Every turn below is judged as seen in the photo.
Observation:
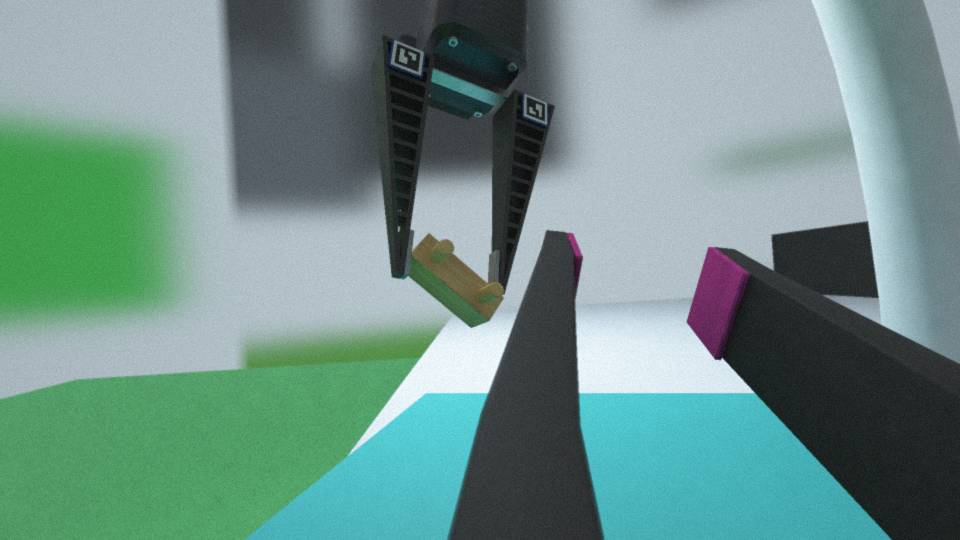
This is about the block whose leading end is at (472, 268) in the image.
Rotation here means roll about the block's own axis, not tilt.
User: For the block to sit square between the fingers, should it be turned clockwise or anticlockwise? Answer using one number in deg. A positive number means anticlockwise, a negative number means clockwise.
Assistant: 31
